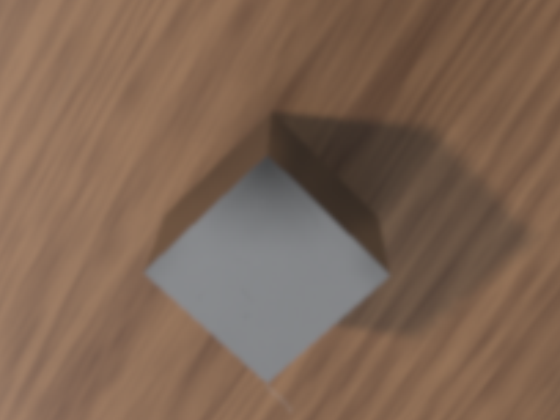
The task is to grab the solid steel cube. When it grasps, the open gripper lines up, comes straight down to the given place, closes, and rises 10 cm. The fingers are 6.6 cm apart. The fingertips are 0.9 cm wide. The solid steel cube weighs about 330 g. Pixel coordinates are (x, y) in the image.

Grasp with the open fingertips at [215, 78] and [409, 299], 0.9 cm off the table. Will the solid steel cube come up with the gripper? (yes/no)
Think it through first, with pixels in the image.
Way in: clear.
The fingers overlap it by 2.6 cm from their tips.
Width at the pads: 3.4 cm
Once gripped, the pads press on it head-on.
Weight: about 330 g
Center of mass: [269, 243], 1.5 cm horizontally from the middle of where it's gripped
The pads can hold that.
Answer: yes
